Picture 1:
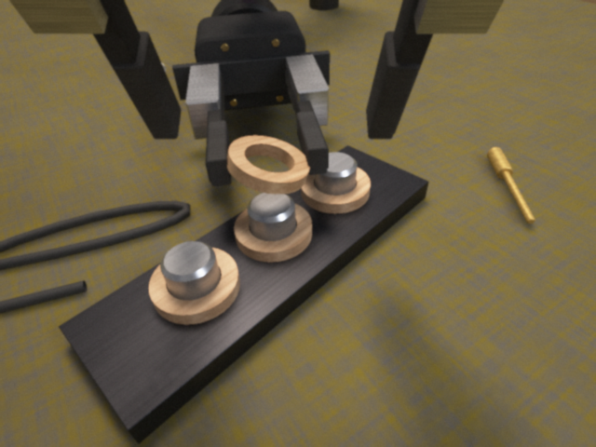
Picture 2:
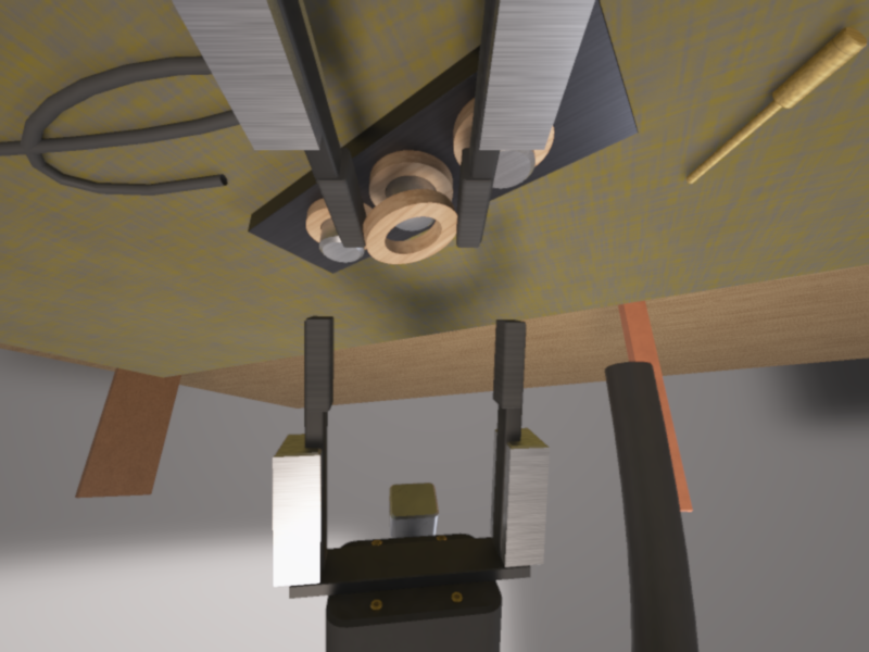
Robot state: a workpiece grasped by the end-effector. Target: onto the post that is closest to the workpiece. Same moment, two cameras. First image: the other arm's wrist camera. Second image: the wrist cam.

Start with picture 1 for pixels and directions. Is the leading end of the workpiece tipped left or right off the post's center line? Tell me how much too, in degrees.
left, 17 deg
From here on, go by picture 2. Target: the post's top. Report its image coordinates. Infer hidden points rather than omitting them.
x=410, y=217
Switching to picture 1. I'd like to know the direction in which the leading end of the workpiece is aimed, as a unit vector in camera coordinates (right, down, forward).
[-0.26, 0.74, 0.62]
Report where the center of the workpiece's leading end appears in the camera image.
x=266, y=169
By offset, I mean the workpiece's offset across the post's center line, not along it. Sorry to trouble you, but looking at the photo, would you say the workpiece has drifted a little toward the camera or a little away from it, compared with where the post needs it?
away
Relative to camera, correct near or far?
Near
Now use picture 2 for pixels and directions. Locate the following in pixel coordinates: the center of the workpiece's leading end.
x=408, y=223
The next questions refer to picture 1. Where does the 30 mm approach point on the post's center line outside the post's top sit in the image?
x=264, y=151
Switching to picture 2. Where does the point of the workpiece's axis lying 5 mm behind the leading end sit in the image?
x=412, y=232
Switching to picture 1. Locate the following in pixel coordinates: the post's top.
x=270, y=203
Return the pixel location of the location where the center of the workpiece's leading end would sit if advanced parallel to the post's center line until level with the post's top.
x=269, y=188
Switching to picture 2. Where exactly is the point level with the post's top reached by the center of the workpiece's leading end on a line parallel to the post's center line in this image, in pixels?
x=409, y=200
